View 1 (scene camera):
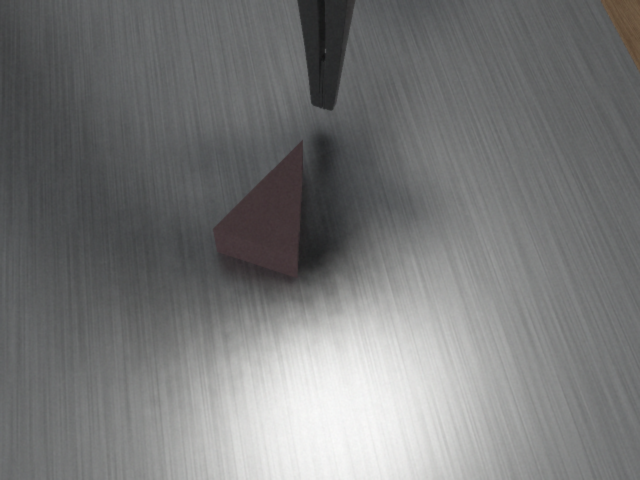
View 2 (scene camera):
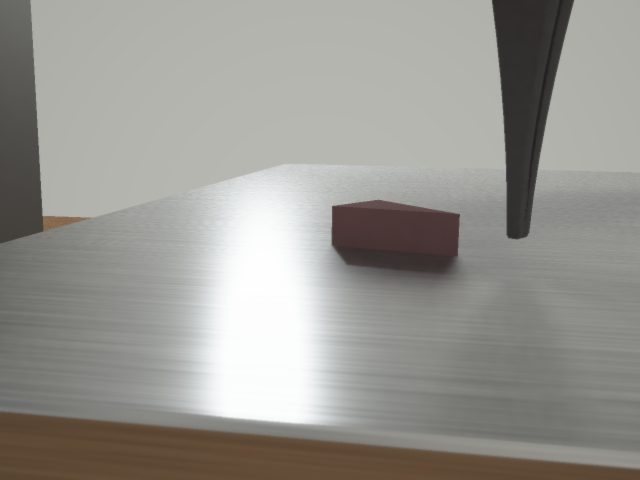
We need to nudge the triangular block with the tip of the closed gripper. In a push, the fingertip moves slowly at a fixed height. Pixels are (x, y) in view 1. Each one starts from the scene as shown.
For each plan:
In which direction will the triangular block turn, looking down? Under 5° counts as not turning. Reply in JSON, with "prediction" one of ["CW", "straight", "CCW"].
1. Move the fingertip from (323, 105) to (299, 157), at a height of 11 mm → {"prediction": "straight"}
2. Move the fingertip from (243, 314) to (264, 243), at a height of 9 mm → {"prediction": "straight"}
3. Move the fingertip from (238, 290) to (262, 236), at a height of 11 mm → {"prediction": "straight"}
